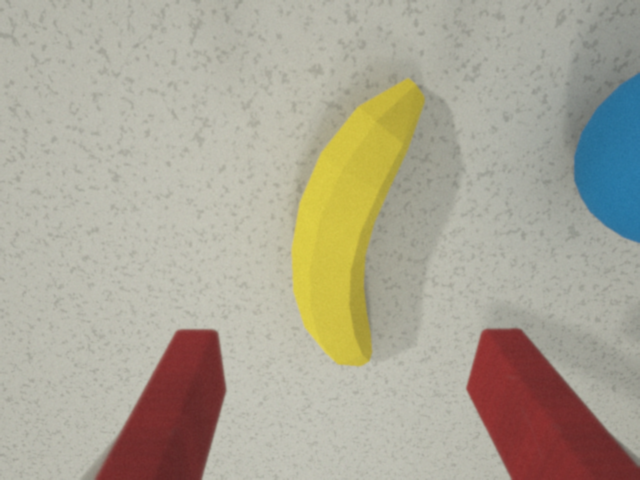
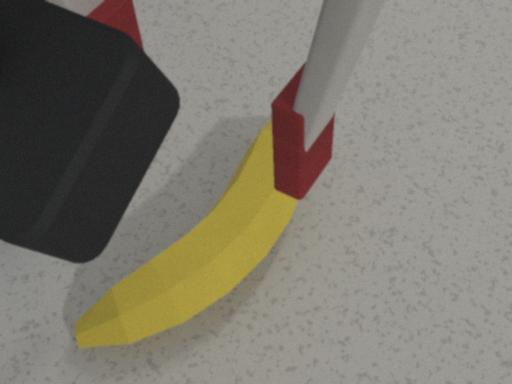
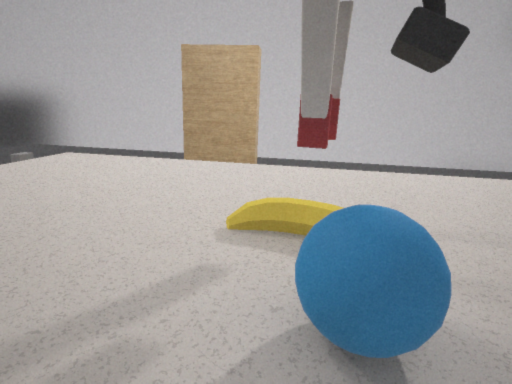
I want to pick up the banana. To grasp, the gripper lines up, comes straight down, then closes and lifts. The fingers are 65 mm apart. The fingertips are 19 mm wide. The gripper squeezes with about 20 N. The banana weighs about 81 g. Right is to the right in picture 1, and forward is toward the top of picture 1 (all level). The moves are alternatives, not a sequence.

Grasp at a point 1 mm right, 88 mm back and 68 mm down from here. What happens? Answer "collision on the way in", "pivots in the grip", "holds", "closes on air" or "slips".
closes on air

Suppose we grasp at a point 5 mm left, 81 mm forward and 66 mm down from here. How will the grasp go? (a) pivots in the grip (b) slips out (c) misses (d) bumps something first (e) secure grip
c

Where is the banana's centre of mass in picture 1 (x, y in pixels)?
[342, 252]
